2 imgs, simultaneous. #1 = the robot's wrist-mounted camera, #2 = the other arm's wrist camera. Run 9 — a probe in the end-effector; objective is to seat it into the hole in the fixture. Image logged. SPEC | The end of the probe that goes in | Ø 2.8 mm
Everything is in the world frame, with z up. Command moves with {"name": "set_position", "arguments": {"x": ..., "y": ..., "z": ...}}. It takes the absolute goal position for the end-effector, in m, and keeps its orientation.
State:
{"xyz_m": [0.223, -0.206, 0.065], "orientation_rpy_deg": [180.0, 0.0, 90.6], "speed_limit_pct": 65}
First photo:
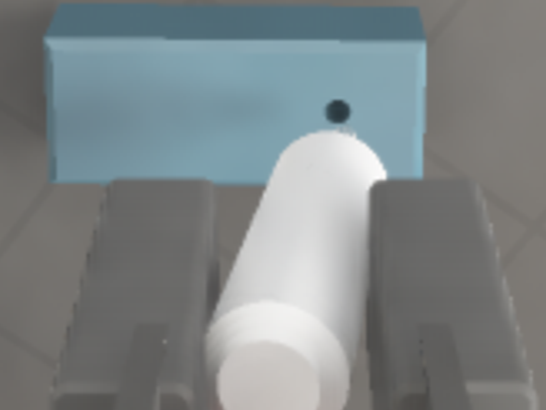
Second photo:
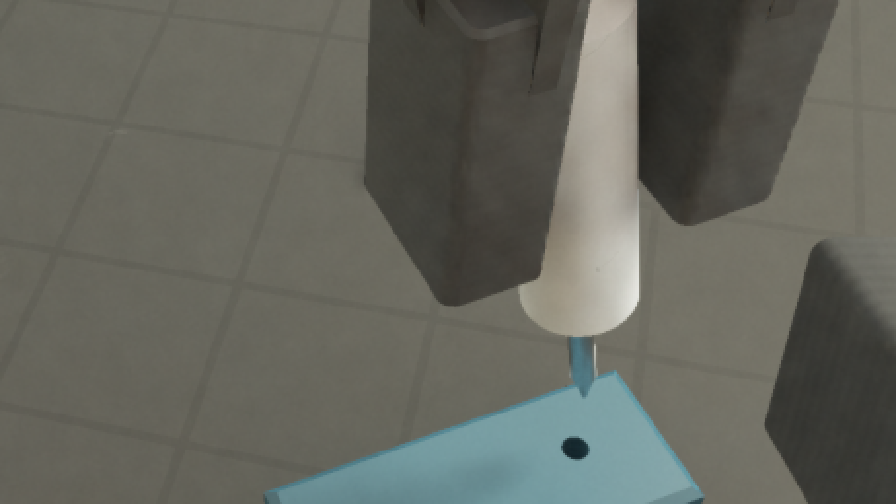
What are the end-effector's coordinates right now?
[0.223, -0.206, 0.065]
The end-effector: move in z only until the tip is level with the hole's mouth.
{"name": "set_position", "arguments": {"x": 0.223, "y": -0.206, "z": 0.057}}
